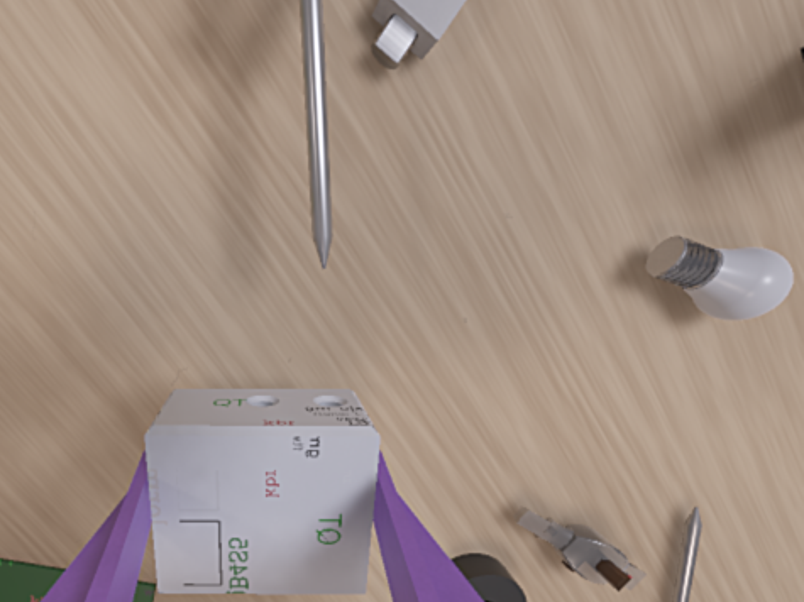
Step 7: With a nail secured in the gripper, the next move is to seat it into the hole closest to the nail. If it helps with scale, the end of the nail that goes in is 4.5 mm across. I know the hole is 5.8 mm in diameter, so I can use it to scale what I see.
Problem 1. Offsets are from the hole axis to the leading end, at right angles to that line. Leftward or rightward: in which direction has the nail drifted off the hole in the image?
Leftward

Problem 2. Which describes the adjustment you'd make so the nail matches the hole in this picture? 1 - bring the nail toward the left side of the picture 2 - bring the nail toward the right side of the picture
2

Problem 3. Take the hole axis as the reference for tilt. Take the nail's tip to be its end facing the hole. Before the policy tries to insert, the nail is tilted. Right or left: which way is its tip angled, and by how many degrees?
Right, 5.5 degrees

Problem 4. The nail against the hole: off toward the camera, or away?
away

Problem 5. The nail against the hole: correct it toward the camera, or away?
toward the camera

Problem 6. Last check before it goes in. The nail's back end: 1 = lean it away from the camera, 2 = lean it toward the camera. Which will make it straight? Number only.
2

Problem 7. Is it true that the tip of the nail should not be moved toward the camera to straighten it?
Yes

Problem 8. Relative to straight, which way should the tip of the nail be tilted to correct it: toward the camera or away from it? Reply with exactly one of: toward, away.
away
